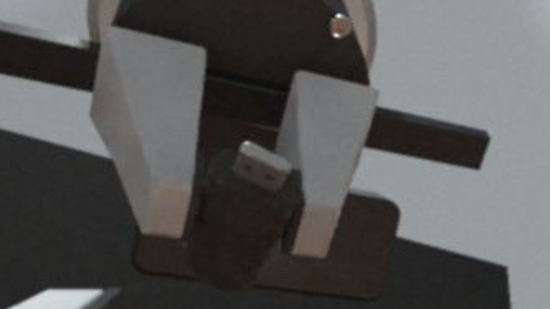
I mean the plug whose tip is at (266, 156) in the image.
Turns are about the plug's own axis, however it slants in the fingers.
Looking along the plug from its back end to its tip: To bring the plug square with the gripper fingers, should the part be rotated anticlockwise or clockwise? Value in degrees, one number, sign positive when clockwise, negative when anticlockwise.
19

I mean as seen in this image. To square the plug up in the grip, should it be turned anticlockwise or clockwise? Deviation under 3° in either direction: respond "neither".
anticlockwise

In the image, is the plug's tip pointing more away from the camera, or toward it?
toward
